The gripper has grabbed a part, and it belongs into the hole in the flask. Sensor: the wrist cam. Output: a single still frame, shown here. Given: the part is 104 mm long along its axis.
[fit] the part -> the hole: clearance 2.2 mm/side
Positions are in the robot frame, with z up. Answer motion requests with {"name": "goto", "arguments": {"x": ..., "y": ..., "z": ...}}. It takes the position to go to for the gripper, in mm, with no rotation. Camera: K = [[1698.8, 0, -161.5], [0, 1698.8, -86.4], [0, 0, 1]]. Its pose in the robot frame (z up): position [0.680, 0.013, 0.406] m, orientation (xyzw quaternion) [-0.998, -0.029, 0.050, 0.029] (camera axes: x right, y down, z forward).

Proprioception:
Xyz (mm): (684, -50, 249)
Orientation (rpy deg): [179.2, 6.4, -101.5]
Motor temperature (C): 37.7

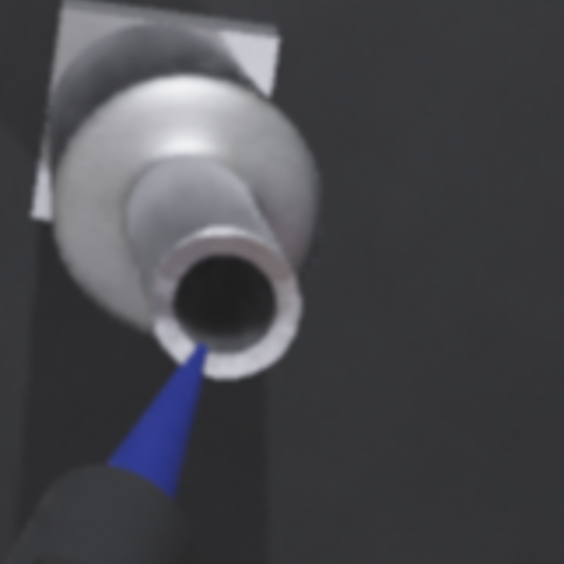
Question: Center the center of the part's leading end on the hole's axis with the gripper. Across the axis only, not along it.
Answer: {"name": "goto", "arguments": {"x": 688, "y": -46, "z": 250}}
